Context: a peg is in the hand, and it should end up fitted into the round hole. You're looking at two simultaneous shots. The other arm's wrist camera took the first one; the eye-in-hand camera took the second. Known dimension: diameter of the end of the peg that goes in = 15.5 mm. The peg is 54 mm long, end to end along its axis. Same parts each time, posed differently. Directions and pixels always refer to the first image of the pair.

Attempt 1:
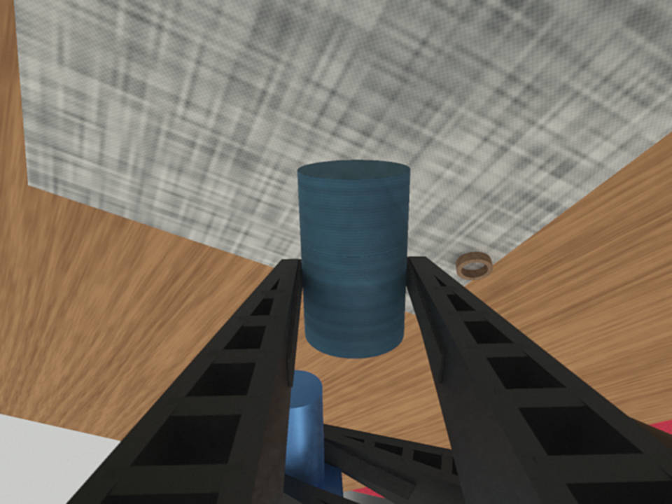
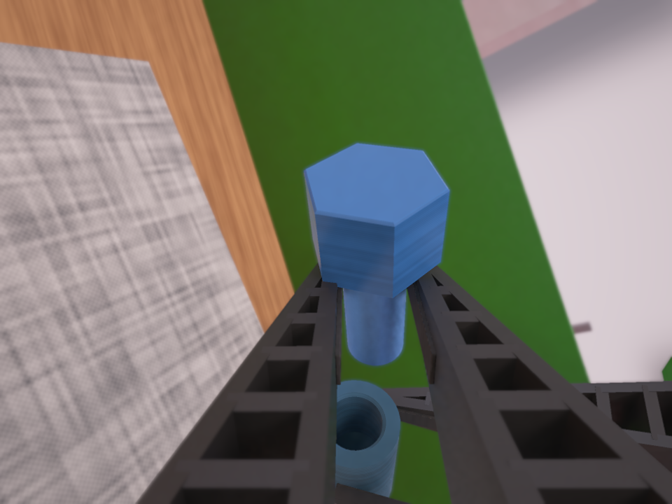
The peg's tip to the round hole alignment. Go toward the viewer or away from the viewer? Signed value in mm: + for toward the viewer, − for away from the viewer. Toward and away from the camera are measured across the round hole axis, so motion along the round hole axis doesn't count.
-1.1
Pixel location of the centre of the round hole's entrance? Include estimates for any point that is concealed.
(354, 330)
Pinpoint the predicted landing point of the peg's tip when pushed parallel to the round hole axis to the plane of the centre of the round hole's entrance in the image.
(290, 335)

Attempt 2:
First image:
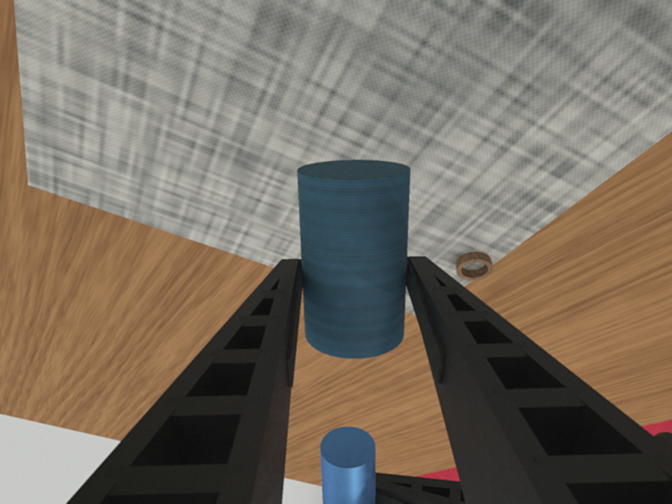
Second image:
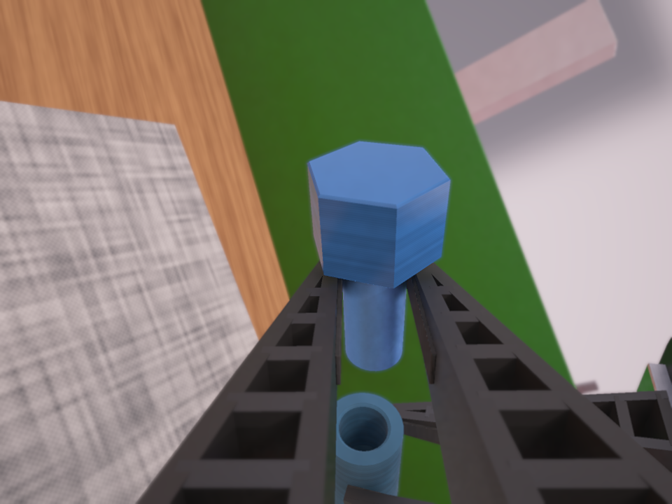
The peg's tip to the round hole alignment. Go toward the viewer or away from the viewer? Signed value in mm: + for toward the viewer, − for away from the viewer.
-2.4
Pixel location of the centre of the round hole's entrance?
(354, 330)
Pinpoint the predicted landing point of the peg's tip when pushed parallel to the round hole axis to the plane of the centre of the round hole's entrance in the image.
(346, 335)

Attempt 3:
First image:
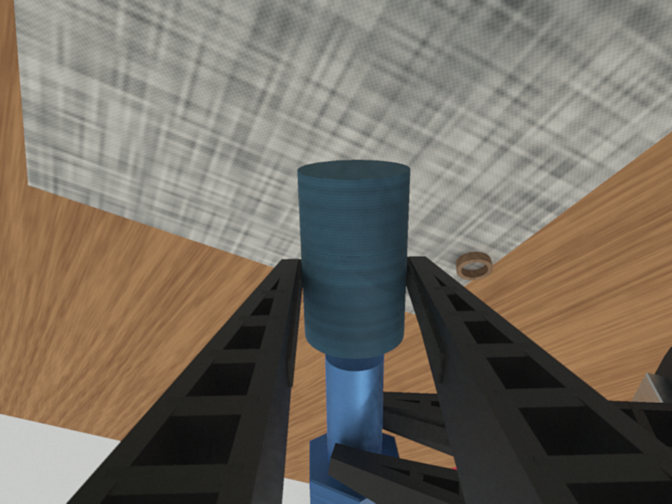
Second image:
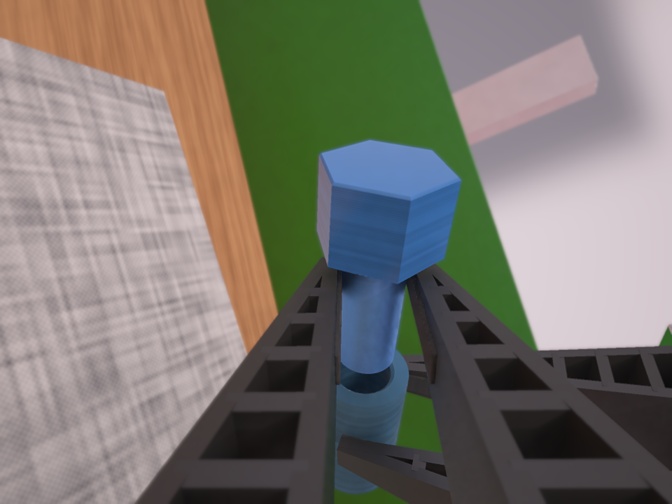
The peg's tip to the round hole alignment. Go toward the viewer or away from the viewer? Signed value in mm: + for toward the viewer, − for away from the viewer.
0.0
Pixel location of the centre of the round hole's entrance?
(354, 330)
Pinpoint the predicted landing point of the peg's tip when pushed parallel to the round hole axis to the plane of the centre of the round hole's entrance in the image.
(354, 331)

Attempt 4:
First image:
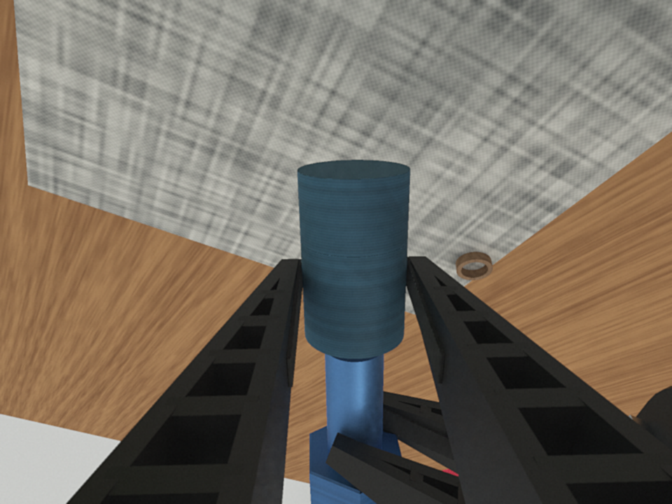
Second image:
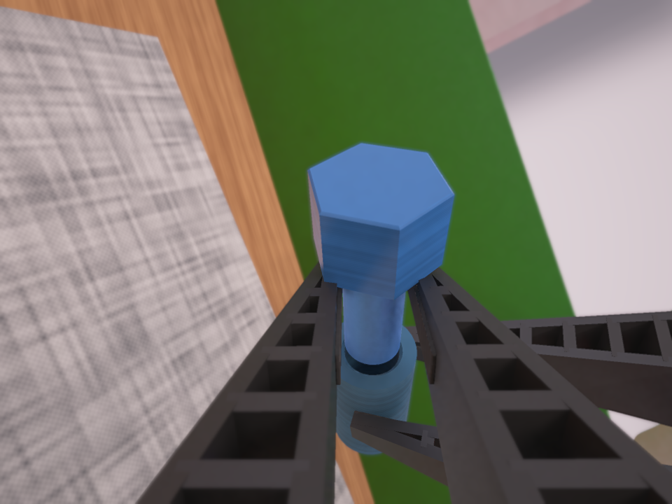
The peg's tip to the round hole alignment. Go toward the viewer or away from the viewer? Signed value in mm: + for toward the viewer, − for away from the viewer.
0.0
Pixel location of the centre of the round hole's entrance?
(354, 330)
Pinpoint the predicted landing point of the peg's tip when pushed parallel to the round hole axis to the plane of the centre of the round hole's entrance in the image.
(354, 330)
